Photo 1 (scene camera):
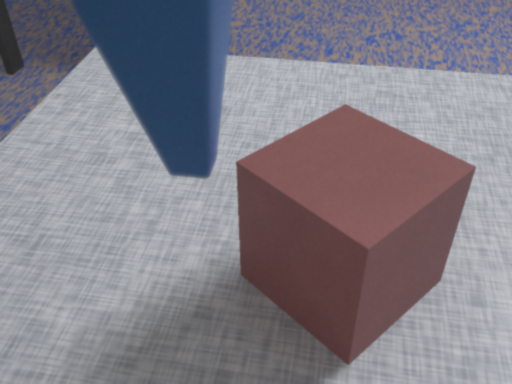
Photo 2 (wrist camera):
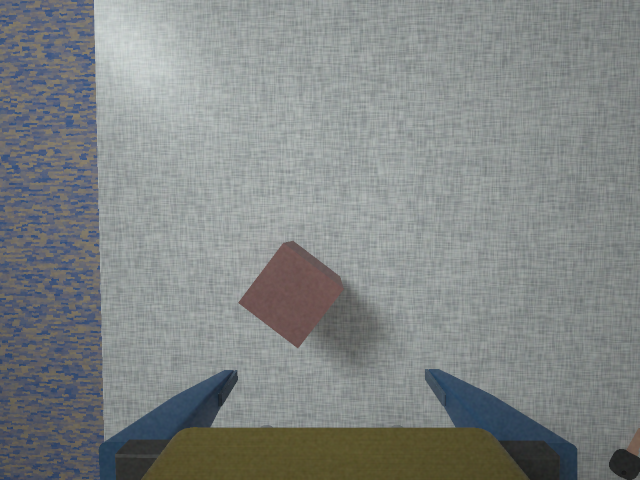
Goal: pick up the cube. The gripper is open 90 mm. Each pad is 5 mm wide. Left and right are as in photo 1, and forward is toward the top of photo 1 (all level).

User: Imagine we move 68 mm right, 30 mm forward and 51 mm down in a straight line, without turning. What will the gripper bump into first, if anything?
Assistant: Nothing
